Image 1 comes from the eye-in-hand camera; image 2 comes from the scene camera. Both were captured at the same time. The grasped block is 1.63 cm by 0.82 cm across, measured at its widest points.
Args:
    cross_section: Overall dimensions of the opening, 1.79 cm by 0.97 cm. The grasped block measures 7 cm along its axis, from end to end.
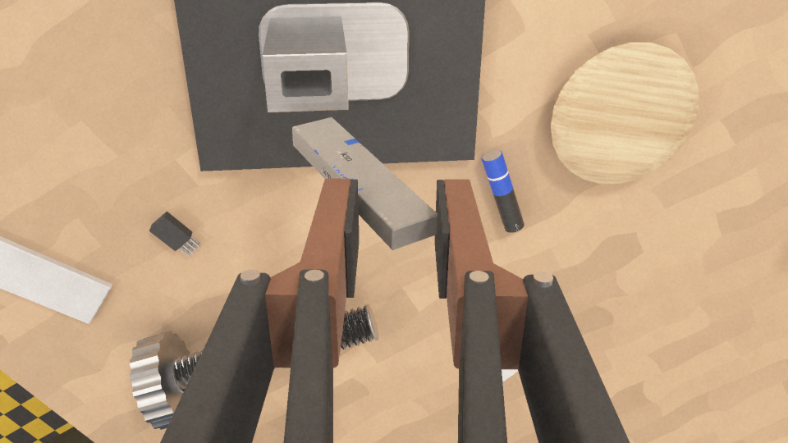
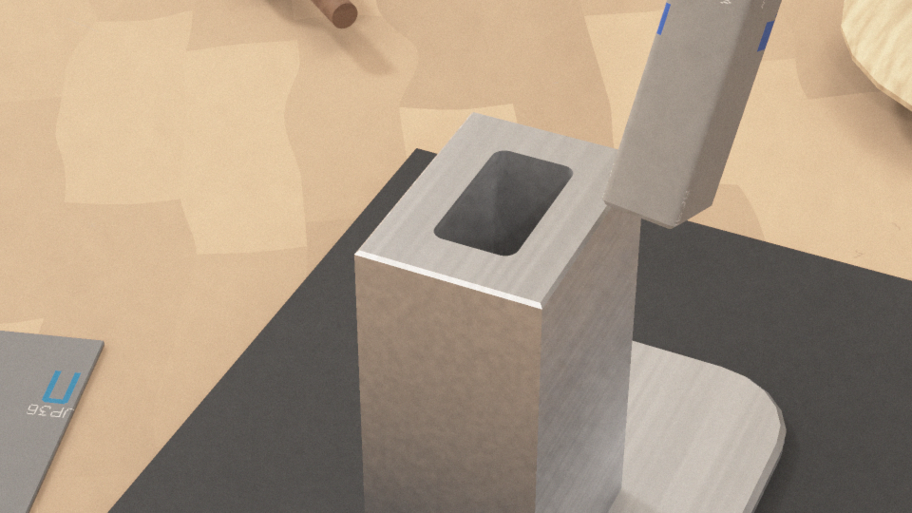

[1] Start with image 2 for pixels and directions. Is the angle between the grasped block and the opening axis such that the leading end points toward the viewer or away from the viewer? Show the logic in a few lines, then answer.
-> If it were straight, the grasped block would be seen about 54° from end-on
It's seen about 77° from end-on
Its tail end leans 77 - 54 = 23° away from the viewer, so its leading end points toward the viewer
Answer: toward
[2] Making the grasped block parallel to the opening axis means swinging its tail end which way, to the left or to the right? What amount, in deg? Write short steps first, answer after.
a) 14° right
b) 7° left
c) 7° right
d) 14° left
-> Leading end at (657, 206)
20 mm back along its center line: (718, 23)
If it were straight, that would be at (670, 41)
The difference has a component of 50.8 px to the right
At about 10.07 px/mm, that's 50.8 / 10.07 = 5.0 mm
Its tail end leans asin(5.0 / 20) = 14° that way, so its leading end points to the left
Answer: d
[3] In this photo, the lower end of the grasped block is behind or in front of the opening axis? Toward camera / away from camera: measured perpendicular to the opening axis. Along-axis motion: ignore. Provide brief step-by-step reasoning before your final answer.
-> Image 2: leading end at (657, 206), opening at (504, 201)
Image 1: leading end at (312, 131), opening at (306, 83)
Let g be the gap along the axis, d the offset away from image 2's camera, and s the offset to the right in image 2
s ≈ 16.2 mm
In image 2 it looks -0.2 mm out along the axis: 0.81 g + 0.59 d - 0.03 s = -0.2
In image 1 it looks 2.5 mm across the axis (right is positive): 0.91 d + 0.42 s = 2.5
Solving: g = 3.8 mm, d = -4.7 mm
Answer: in front
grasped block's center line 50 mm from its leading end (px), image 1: (382, 199)
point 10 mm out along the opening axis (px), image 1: (306, 93)
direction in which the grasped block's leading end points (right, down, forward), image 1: [-0.52, -0.52, 0.67]
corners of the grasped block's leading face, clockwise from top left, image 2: (604, 204), (645, 184), (707, 207), (670, 229)
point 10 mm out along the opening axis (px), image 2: (506, 124)
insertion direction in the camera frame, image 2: [0.00, 0.79, 0.61]
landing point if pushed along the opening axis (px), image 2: (655, 235)
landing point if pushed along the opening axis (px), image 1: (312, 127)
